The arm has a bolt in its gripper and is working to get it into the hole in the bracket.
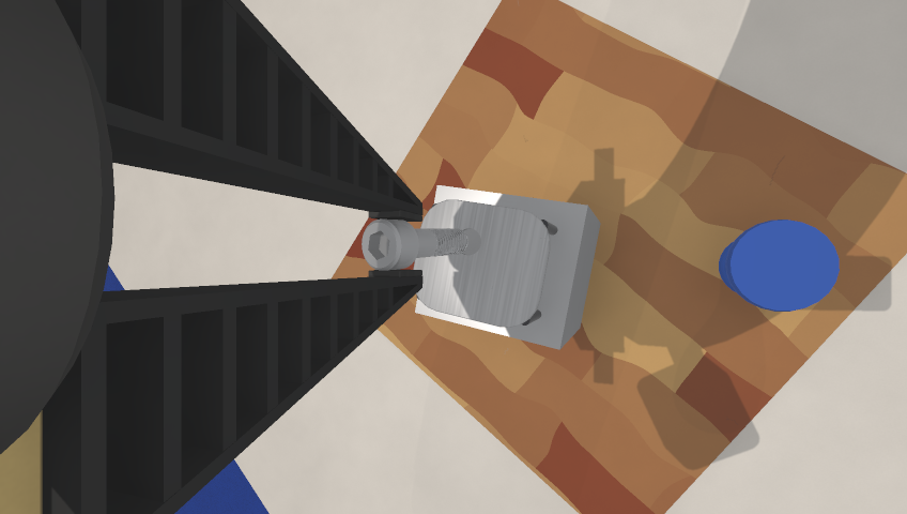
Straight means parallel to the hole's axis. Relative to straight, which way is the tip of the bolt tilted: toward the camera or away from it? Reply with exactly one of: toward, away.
toward

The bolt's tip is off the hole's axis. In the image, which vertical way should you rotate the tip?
Down

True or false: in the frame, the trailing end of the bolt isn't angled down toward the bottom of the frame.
False

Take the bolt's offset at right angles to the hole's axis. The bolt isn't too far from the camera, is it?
Yes, it is.

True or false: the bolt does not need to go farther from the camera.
True
